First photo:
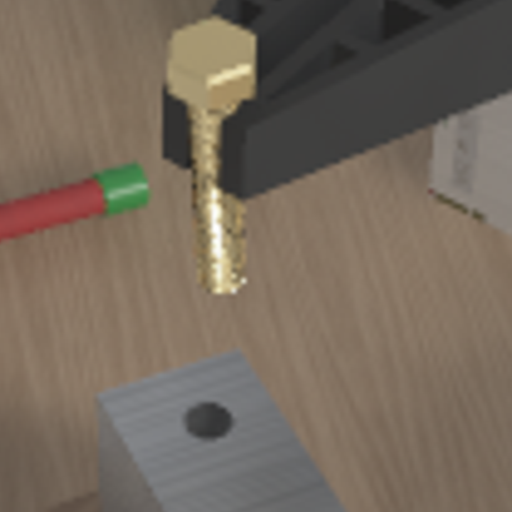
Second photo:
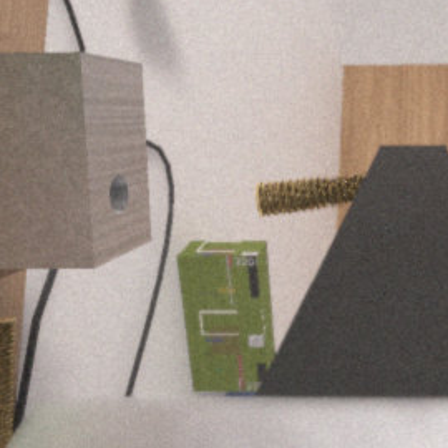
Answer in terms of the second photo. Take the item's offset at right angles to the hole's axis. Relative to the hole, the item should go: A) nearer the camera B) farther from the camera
B

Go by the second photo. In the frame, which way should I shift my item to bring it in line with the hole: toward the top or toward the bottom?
top

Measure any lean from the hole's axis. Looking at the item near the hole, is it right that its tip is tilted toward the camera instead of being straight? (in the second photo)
Yes

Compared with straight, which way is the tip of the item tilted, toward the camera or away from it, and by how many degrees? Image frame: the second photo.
Toward the camera, 4.1°

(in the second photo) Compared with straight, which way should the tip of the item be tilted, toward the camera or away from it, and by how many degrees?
Away from the camera, 4.1°

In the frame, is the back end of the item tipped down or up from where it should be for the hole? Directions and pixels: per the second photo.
up

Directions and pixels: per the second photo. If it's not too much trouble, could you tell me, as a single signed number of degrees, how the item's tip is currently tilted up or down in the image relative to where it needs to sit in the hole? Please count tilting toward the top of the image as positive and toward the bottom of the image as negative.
-6.5°
